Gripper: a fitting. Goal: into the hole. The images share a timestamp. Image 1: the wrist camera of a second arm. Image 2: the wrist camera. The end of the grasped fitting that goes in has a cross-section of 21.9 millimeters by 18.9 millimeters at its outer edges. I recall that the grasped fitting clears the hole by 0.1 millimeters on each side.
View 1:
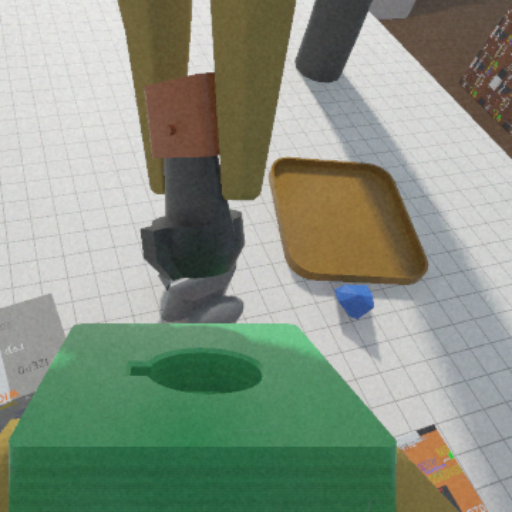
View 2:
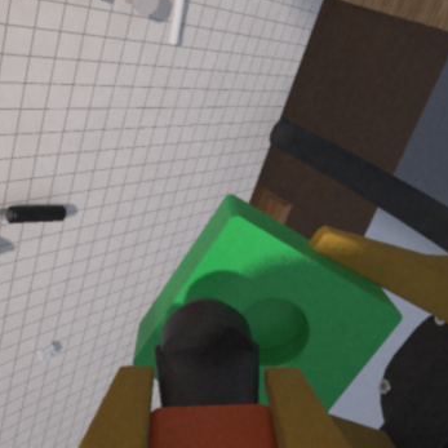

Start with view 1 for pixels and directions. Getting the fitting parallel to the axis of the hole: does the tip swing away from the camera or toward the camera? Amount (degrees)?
toward, 5 degrees

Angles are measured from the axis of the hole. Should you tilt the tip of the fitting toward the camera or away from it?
toward

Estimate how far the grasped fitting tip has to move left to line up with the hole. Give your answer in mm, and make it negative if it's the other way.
-0.5

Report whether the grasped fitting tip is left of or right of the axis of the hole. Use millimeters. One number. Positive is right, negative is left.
-0.5

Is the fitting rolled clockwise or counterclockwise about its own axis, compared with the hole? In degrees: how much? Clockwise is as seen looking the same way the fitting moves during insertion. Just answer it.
counterclockwise, 34 degrees

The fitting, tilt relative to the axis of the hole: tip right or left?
right

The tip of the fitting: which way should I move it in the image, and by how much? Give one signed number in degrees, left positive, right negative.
6°

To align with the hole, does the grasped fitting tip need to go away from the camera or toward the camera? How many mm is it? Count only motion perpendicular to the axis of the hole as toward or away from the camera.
toward, 21.3 mm

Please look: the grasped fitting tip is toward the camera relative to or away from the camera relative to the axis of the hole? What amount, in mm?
away, 21.3 mm
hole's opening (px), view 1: [204, 368]
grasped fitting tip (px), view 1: [202, 268]
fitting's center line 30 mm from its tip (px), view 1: [186, 127]
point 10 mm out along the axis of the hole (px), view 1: [204, 309]
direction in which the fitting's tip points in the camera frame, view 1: [0.12, 0.99, 0.09]
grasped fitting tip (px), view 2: [205, 321]
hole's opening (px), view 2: [272, 334]
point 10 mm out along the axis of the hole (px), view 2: [279, 361]
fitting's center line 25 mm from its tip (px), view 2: [211, 425]
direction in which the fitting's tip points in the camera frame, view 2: [-0.02, -0.35, 0.94]
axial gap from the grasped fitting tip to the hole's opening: 13.0 mm
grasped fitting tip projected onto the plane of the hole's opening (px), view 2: [203, 290]
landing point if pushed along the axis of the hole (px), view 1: [202, 329]

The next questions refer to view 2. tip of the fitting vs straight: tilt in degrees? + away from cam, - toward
-8°

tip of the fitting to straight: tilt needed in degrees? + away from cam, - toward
+8°

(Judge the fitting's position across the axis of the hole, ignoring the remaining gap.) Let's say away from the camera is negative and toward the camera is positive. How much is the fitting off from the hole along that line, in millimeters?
+15.3 mm

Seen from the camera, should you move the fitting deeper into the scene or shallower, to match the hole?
Deeper
